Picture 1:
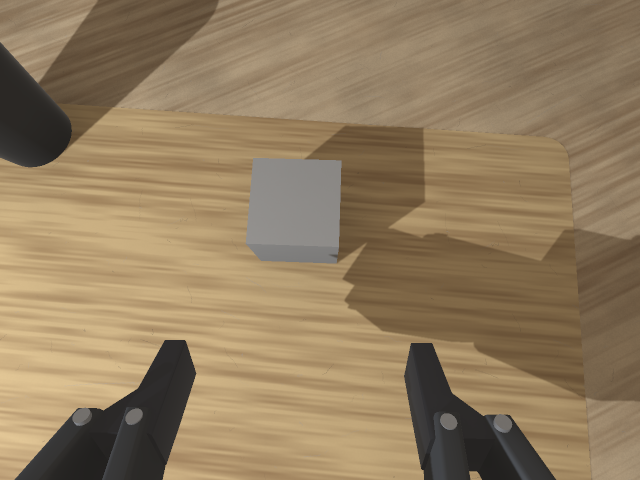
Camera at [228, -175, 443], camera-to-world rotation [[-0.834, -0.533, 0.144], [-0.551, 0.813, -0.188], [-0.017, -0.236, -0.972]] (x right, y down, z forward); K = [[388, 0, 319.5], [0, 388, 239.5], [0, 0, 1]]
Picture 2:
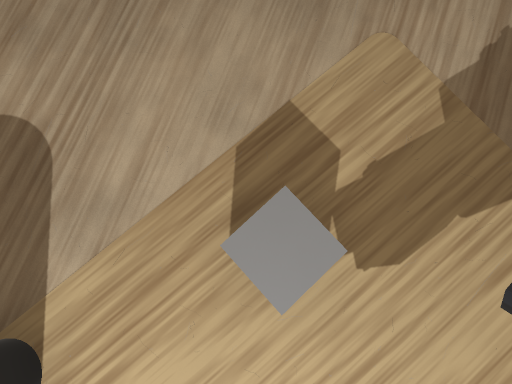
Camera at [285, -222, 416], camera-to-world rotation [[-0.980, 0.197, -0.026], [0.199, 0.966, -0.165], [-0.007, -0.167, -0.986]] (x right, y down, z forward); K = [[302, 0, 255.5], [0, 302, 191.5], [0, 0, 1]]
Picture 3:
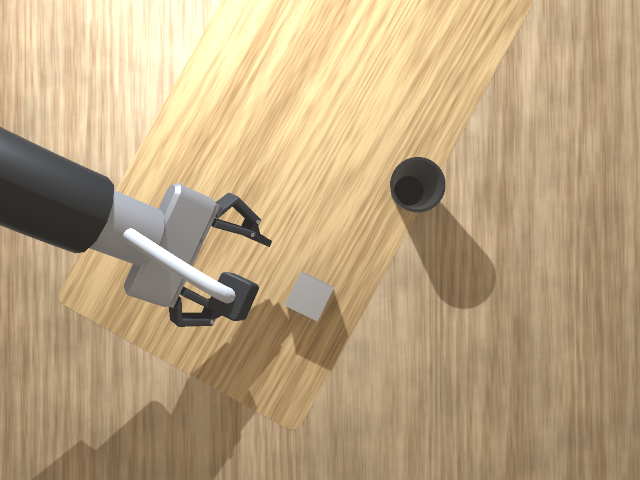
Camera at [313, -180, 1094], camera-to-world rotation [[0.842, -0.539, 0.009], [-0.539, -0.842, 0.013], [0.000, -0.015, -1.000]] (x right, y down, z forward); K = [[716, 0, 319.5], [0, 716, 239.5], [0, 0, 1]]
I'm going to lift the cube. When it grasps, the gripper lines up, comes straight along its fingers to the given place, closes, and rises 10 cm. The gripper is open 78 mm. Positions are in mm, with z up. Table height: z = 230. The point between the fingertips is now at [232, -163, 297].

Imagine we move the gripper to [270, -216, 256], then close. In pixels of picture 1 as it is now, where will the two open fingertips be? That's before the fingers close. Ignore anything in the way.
[225, 217] and [379, 218]

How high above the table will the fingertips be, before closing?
26 mm

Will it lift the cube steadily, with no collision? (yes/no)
yes

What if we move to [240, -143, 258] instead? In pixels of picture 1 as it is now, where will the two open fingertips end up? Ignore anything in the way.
[179, 380] and [351, 382]

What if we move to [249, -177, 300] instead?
[176, 299] and [388, 301]

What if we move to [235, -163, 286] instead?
[195, 352] and [395, 354]

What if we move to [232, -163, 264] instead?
[216, 353] and [392, 355]

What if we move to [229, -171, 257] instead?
[236, 339] and [404, 341]

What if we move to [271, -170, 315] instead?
[94, 273] and [327, 275]

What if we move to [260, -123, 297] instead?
[60, 407] and [280, 411]

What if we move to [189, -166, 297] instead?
[295, 421] and [521, 425]
